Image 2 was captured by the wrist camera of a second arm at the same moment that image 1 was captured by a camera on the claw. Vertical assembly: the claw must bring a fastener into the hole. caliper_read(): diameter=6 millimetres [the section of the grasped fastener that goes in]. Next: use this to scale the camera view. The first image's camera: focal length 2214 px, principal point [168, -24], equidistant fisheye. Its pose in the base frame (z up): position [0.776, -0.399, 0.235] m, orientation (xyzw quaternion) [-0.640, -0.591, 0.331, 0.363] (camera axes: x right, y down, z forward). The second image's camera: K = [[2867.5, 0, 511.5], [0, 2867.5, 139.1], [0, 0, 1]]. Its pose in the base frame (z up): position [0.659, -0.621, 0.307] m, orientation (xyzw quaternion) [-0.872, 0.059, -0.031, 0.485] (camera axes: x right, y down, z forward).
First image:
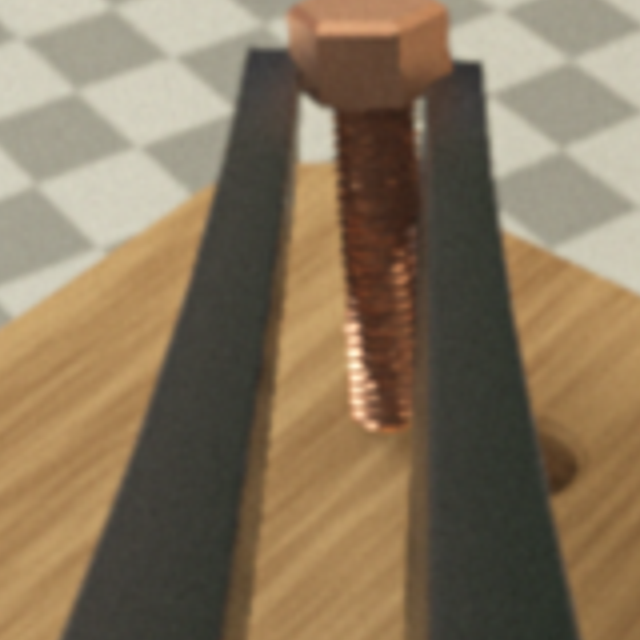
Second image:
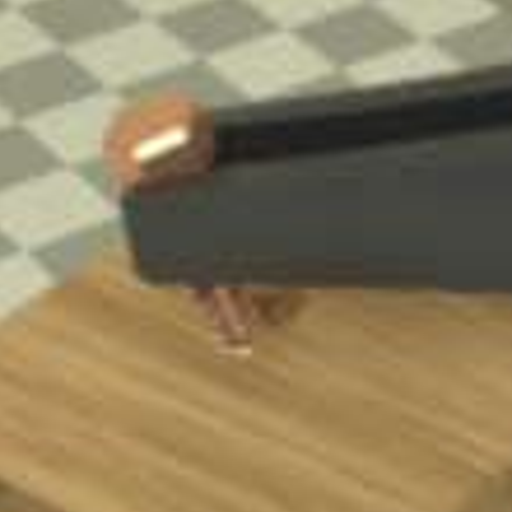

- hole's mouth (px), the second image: [268, 302]

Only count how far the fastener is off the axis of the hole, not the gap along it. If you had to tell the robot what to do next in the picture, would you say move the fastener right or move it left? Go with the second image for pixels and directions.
I'd say move it right.

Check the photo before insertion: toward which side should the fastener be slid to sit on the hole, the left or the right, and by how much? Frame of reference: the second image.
The right, 3 mm
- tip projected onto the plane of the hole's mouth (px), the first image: [390, 434]
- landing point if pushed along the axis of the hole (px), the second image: [242, 354]

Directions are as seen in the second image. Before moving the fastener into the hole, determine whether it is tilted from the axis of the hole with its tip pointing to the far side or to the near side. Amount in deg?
far side, 5°

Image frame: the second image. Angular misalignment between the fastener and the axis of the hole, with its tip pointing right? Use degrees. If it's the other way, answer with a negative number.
15

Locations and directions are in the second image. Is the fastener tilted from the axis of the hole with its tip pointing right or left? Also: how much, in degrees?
right, 15°
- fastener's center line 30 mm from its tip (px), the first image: [366, 7]
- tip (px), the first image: [392, 412]
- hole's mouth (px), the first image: [527, 456]
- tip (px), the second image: [241, 338]
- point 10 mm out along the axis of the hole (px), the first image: [543, 349]
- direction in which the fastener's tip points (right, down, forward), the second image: [0.25, 0.76, 0.60]
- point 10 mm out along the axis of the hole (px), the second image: [264, 225]

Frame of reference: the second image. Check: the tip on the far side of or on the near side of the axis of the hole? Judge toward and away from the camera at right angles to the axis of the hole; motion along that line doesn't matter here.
near side

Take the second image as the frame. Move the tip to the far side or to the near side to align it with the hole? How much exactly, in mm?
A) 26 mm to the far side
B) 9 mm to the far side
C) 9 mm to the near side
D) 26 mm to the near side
B
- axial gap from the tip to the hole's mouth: 2 mm
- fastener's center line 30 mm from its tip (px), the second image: [149, 122]

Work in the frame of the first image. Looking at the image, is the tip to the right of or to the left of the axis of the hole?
left
